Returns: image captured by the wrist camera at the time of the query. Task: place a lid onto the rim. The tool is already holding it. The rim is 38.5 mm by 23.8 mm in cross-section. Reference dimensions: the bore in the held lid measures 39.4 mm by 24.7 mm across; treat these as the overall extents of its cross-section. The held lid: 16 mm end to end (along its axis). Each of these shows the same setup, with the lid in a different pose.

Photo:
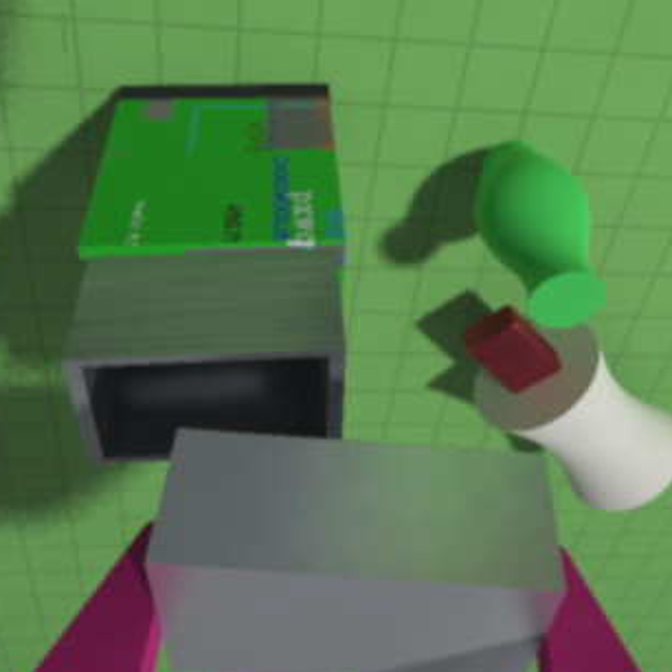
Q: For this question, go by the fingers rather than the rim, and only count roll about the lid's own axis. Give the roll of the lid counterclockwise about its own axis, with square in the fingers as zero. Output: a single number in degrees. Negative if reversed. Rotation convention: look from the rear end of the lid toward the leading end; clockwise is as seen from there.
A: -1.5
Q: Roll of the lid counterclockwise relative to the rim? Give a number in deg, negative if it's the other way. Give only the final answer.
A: -0.8
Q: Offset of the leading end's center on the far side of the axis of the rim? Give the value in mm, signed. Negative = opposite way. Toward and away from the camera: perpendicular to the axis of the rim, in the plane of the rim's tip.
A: -1.8
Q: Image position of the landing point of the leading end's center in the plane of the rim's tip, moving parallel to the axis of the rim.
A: (345,395)
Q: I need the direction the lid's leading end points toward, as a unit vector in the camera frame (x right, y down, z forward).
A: [0.04, -0.63, 0.77]

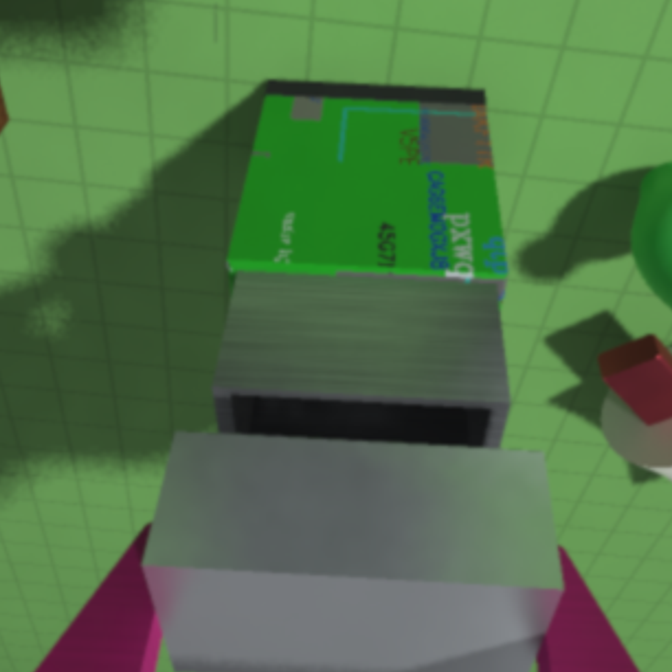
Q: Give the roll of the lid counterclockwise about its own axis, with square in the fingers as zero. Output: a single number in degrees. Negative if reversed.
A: 0.0
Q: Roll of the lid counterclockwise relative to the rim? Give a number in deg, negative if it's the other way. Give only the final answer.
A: 0.0
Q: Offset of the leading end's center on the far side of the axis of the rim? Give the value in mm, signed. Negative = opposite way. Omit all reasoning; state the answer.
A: 0.0
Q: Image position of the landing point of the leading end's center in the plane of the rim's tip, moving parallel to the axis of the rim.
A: (358,446)
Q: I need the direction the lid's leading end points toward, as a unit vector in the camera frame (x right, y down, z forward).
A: [0.04, -0.63, 0.77]

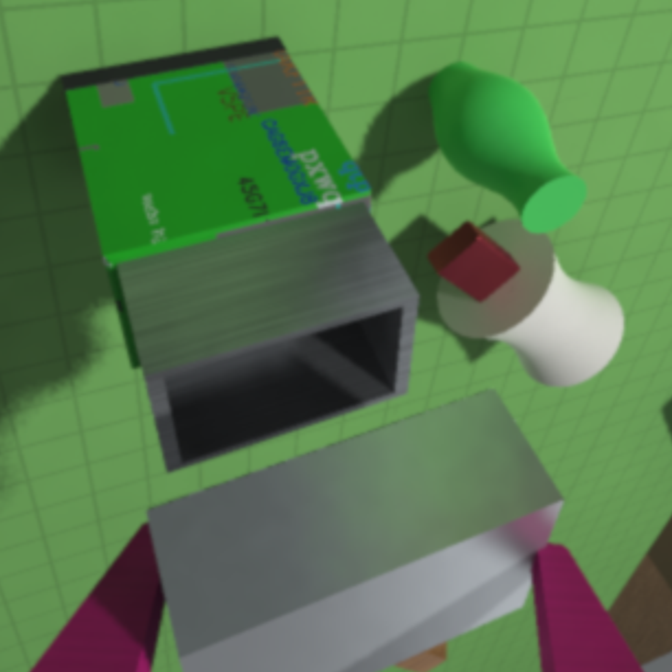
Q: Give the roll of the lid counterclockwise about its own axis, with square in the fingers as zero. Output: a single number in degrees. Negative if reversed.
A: -0.2
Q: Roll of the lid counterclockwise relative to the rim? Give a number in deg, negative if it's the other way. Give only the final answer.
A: -0.1
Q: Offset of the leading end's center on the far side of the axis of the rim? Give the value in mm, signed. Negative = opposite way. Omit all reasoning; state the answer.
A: 2.0
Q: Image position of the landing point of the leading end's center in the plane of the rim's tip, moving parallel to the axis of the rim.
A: (288,395)
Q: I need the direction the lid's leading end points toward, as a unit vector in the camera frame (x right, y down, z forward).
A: [-0.38, -0.61, 0.69]

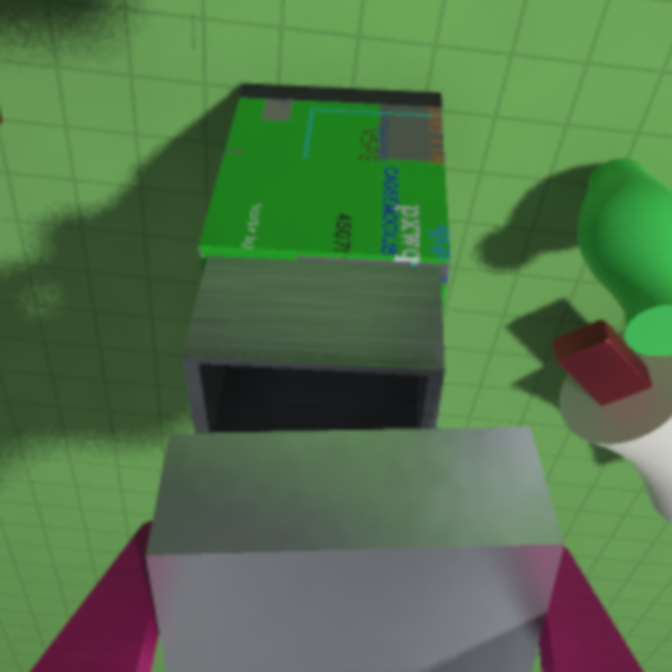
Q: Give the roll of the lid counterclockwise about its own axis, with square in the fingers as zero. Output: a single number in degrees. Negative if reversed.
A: 0.4
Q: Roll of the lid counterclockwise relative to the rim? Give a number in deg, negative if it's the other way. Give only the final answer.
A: 0.0
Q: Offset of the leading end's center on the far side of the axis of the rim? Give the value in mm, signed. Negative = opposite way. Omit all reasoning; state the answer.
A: -7.8
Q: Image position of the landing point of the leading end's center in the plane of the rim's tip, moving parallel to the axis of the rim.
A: (355,383)
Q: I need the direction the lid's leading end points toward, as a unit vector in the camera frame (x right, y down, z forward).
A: [-0.05, -0.52, 0.85]

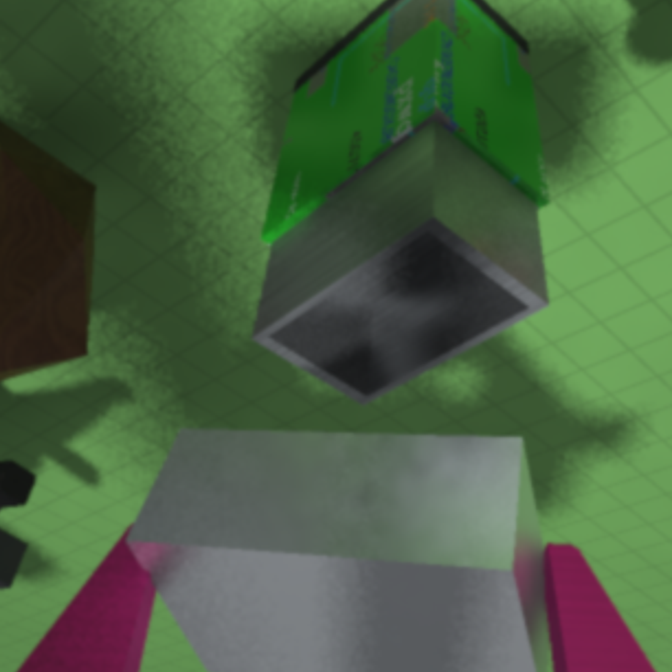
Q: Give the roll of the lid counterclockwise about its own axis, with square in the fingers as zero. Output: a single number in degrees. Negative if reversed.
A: 15.5
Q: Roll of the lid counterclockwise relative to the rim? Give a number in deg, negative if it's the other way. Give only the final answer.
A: -32.2
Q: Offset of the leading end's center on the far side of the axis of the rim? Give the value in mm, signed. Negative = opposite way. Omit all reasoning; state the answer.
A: 6.6
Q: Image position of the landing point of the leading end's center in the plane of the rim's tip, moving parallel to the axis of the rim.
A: (378,349)
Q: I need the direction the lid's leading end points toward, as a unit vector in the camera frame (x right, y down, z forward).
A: [0.22, -0.55, 0.80]

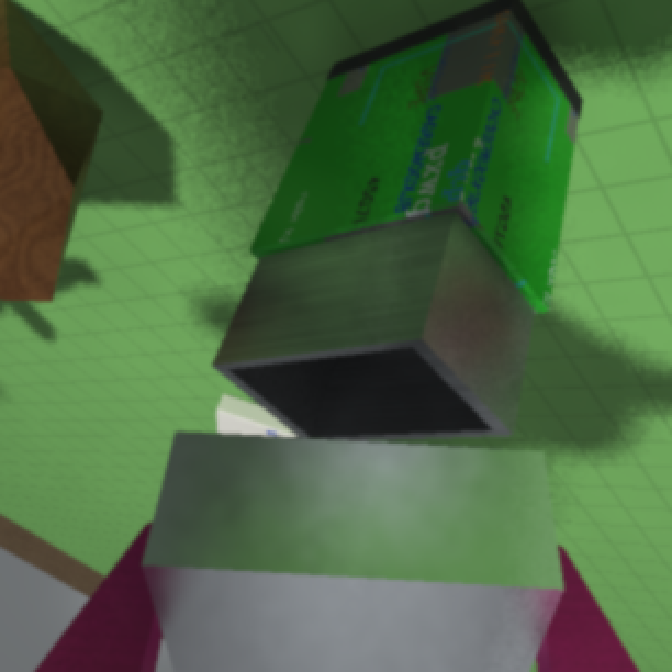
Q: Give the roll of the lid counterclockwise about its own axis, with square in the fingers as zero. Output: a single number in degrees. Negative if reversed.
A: 0.0
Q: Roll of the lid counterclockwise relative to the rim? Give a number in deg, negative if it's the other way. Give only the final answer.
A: -36.4
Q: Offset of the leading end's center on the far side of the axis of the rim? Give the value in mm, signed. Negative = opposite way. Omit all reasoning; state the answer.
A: -1.7
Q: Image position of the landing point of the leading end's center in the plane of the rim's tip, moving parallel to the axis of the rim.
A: (384,402)
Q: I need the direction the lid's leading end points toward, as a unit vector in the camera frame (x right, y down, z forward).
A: [0.04, -0.63, 0.77]
